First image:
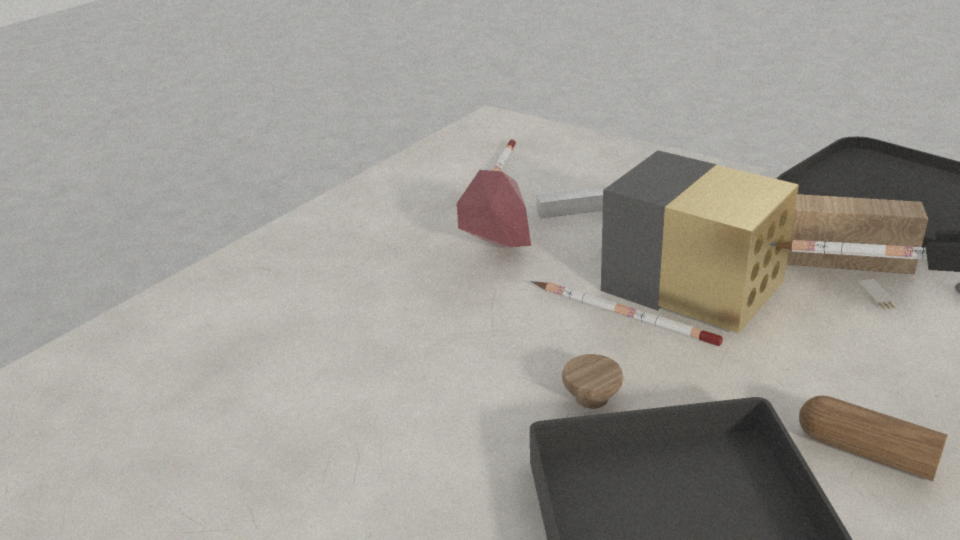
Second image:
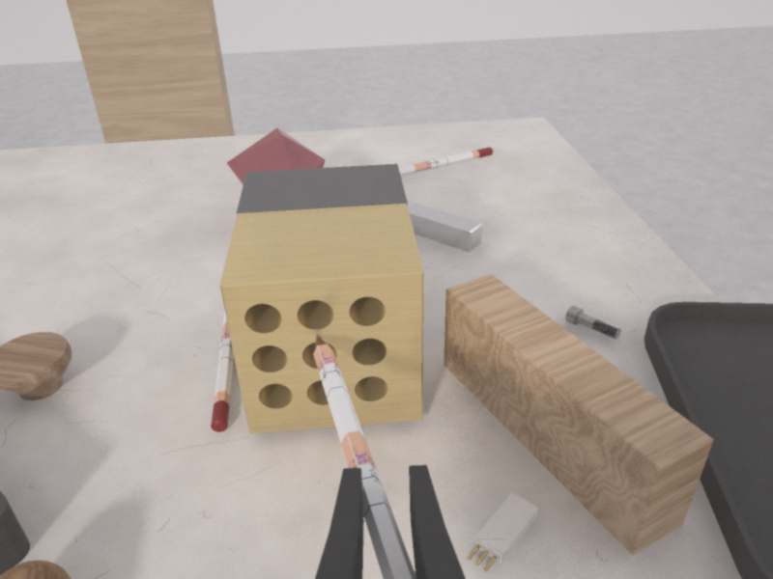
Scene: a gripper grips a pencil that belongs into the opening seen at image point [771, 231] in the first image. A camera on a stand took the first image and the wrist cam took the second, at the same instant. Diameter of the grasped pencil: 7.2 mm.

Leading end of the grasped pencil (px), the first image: x=769, y=244
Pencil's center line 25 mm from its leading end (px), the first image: x=810, y=246
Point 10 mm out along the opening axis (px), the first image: x=786, y=236
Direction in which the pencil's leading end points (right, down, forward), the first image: [-0.87, -0.07, 0.49]
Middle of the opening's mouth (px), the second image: x=315, y=315
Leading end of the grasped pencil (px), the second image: x=317, y=334
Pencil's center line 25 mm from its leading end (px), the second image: x=328, y=366
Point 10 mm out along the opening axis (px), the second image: x=315, y=330
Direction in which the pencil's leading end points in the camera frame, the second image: [-0.25, -0.39, 0.89]
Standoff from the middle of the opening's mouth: 0.2 mm
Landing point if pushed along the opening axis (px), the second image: x=317, y=334
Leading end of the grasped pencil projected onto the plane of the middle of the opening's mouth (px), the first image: x=769, y=244
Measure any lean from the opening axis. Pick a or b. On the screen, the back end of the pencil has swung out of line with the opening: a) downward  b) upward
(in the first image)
b
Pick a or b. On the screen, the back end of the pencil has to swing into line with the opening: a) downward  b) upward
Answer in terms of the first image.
a
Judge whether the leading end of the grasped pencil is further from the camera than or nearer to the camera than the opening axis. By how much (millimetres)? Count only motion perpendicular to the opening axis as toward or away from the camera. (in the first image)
4.5 mm further
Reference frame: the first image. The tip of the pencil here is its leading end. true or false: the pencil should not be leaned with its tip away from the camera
false
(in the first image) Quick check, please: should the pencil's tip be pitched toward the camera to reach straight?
No
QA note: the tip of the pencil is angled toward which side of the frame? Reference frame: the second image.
Left
